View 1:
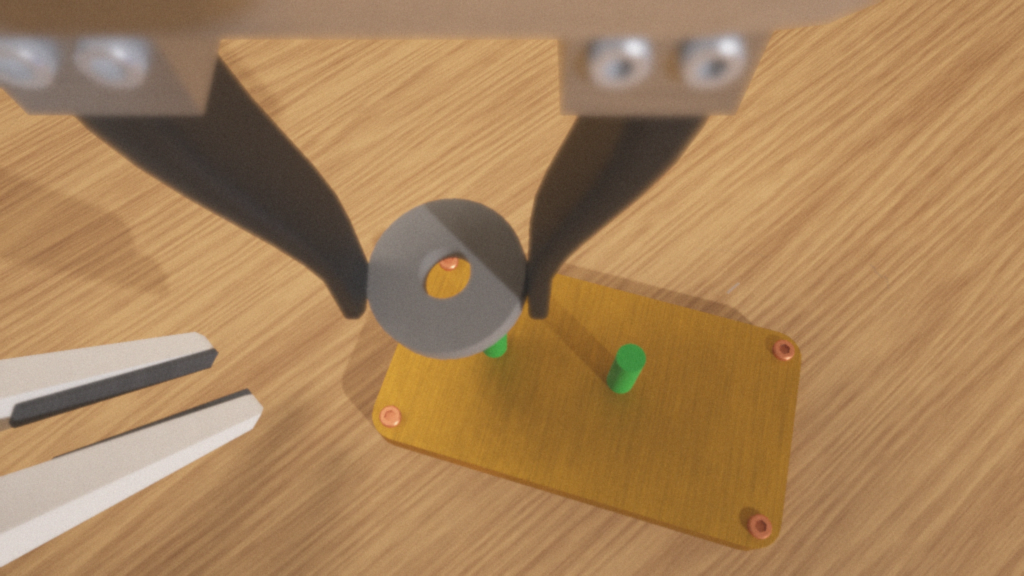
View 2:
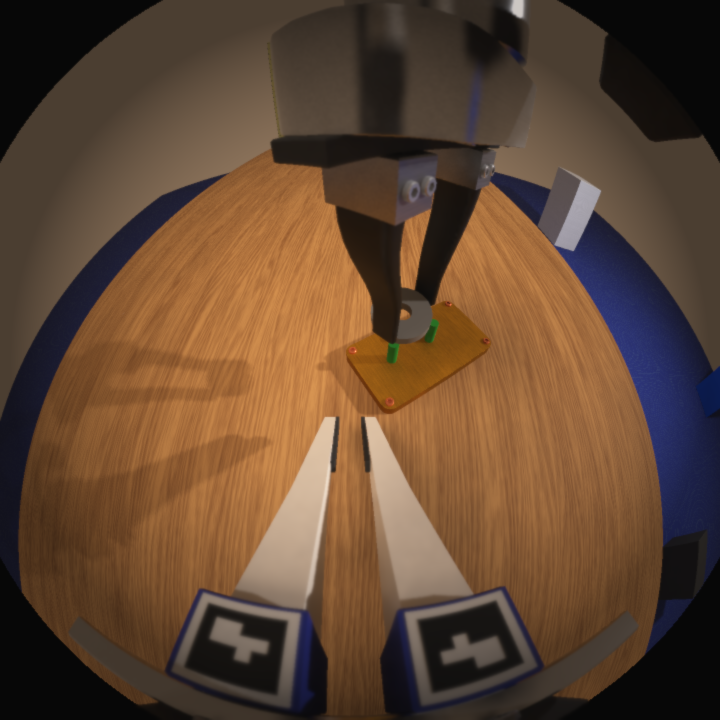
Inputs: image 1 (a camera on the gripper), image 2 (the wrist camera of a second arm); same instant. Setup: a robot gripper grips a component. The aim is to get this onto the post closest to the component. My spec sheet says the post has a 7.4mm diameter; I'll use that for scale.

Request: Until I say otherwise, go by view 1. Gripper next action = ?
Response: Tilt the component's back end 10.0° right and 4.8° farther from the camera, pivoting on its bottom. Move the component 8.0 mm right and 5.3 mm farther from the camera. Then push it straight on.
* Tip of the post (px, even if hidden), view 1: (492, 319)
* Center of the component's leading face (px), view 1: (451, 282)
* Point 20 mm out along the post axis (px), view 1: (489, 286)
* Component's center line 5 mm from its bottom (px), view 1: (445, 274)
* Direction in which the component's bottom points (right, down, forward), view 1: [0.16, 0.31, 0.94]
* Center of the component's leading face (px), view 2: (400, 317)
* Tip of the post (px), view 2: (394, 343)
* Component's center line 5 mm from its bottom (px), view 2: (401, 312)
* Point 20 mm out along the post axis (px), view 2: (396, 323)
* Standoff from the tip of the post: 35.6 mm
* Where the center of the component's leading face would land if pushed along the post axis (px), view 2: (394, 355)
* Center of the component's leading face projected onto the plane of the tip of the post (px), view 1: (463, 342)
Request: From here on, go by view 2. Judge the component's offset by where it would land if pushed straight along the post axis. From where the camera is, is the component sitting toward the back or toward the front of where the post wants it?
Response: front
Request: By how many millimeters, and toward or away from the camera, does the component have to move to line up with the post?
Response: 9.4 mm away from the camera.
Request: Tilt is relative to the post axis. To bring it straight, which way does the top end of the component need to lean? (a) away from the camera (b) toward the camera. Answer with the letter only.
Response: a
